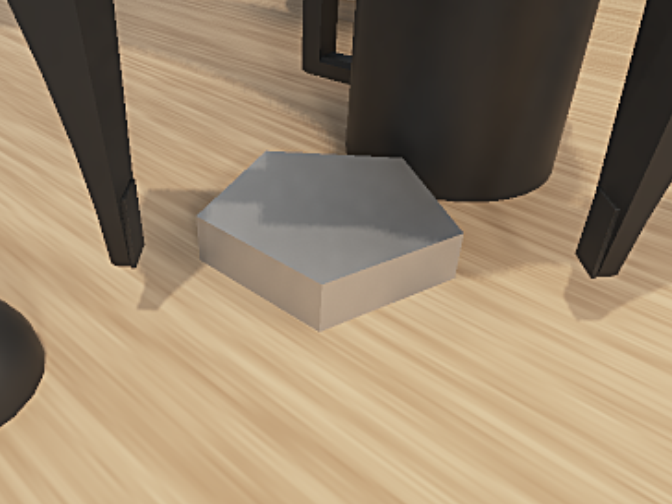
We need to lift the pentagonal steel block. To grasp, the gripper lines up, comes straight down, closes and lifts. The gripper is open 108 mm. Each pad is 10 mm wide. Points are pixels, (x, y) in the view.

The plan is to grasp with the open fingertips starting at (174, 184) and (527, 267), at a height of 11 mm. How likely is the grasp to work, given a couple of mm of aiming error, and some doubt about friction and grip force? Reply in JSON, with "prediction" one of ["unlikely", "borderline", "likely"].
{"prediction": "likely"}
